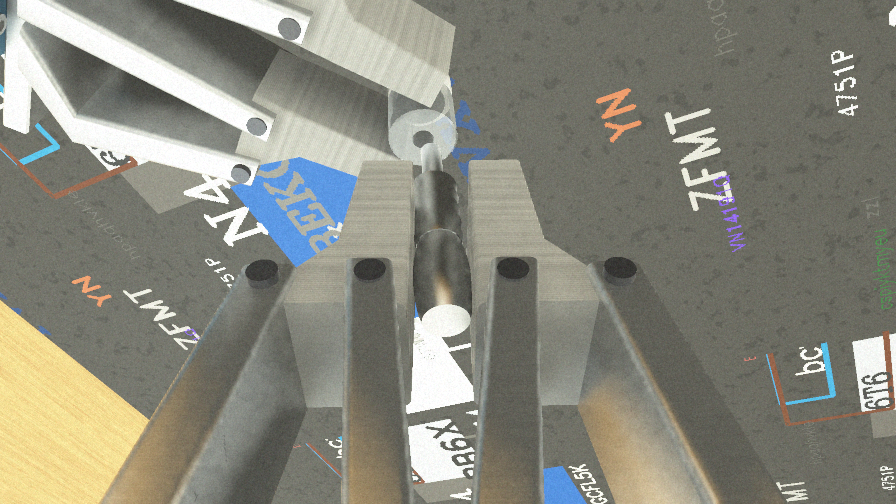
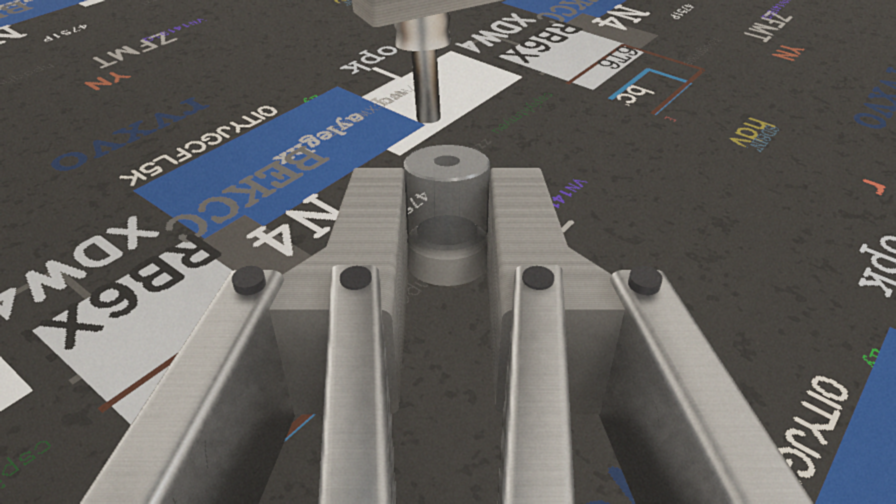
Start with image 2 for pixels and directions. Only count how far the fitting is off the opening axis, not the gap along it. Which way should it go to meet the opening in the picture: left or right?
Right
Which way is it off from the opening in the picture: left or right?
Left
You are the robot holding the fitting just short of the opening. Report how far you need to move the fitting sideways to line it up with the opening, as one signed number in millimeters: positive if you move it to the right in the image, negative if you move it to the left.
+3 mm
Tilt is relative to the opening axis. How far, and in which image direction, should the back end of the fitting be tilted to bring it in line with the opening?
3° to the right
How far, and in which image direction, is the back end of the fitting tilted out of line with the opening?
3° to the left
